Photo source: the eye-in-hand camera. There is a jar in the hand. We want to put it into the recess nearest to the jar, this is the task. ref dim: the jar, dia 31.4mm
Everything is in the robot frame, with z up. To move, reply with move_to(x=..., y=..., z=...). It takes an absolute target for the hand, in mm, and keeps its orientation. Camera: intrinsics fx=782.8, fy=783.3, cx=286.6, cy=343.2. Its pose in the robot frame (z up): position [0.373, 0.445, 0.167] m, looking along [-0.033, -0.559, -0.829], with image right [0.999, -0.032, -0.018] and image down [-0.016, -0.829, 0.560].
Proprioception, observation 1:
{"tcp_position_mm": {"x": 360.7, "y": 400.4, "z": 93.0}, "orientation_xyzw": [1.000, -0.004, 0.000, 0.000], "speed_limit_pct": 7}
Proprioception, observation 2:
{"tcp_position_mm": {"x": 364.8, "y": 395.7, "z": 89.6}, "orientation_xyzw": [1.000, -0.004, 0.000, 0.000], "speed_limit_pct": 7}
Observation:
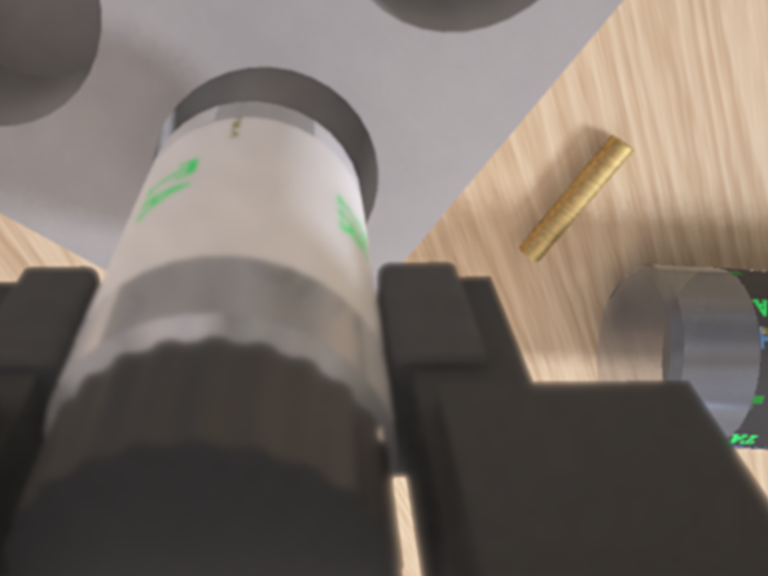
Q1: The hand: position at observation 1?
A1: {"x": 360.7, "y": 400.4, "z": 93.0}

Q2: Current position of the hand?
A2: {"x": 364.8, "y": 395.7, "z": 89.6}

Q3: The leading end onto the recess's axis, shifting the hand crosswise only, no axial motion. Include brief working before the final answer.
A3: Now at {"x": 364.8, "y": 395.7, "z": 89.6}
Move by {"x": 1.1, "y": -1.7, "z": 0.0}
x: 364.8 + 1.1 = 365.9
y: 395.7 - 1.7 = 394.0
z: 89.6 + 0.0 = 89.6
=> move_to(x=365.9, y=394.0, z=89.6)
